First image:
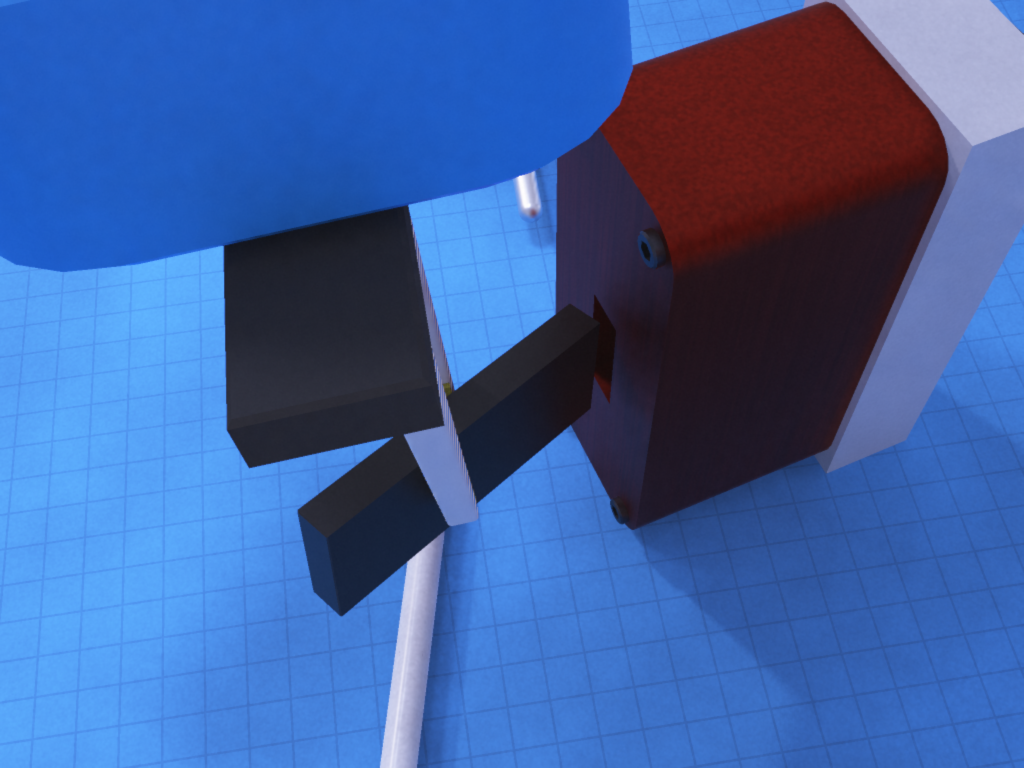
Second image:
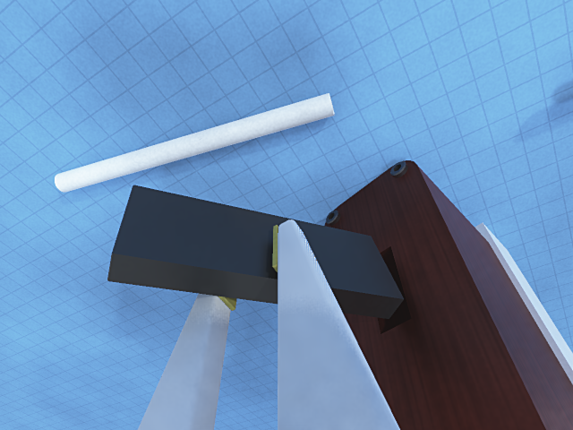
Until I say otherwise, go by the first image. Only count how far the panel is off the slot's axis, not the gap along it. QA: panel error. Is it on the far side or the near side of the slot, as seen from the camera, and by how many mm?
Far side, 1.5 mm

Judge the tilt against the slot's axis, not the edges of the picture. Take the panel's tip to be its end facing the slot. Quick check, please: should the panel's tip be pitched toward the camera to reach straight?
Yes

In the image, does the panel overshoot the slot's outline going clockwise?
No.

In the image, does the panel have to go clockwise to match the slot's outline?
Yes.

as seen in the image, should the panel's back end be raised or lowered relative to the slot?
it should be raised.
